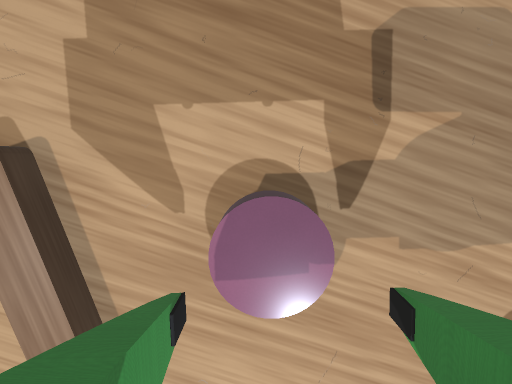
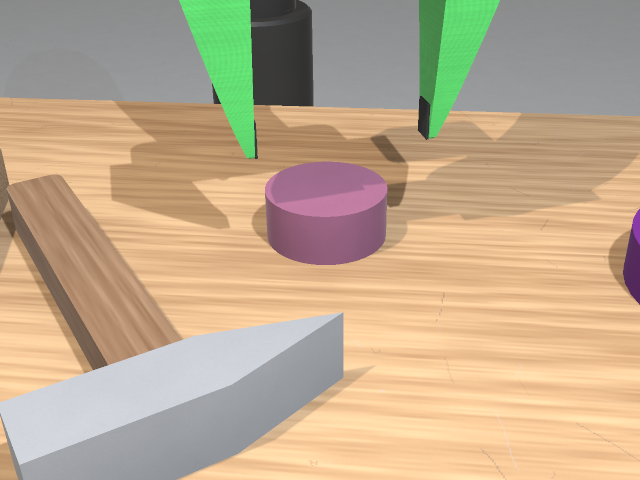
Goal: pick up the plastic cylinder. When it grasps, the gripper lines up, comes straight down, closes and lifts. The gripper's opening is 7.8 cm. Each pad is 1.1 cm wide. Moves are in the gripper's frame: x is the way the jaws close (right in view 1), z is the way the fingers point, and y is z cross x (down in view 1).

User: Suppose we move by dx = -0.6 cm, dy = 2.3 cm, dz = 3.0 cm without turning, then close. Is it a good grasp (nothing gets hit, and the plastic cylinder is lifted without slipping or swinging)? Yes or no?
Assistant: No

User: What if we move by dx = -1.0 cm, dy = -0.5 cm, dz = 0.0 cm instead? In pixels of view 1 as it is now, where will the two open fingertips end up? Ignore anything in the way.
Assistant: (160, 295) and (364, 290)
